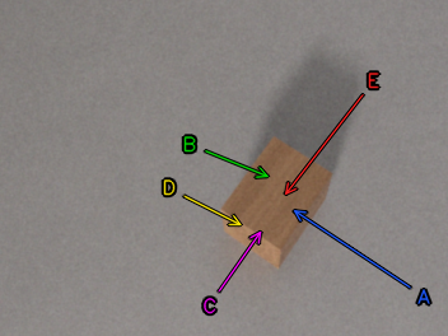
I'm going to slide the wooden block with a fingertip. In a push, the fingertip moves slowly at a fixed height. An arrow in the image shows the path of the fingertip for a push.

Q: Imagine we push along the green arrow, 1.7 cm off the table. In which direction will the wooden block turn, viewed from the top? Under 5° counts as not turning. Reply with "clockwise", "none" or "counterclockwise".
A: clockwise
